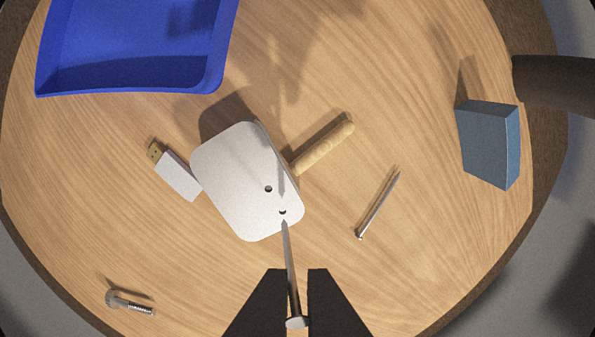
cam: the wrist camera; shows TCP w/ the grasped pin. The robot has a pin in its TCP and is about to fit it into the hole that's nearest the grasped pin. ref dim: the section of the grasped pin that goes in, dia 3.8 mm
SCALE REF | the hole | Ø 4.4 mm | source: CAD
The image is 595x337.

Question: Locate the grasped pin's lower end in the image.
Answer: (283, 218)
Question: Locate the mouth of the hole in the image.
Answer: (282, 211)
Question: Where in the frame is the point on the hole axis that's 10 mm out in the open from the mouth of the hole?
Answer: (283, 220)
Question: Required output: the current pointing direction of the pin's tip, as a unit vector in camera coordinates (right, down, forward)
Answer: [-0.12, -0.30, 0.94]
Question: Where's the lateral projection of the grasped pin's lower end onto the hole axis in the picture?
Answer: (283, 220)
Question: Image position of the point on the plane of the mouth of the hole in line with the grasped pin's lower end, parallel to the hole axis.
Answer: (282, 209)
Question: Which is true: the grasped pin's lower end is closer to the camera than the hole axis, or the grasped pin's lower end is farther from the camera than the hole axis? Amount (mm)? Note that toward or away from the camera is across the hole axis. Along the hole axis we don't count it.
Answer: 1.3 mm closer
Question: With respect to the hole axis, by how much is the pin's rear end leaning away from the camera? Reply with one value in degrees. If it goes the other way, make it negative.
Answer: 0
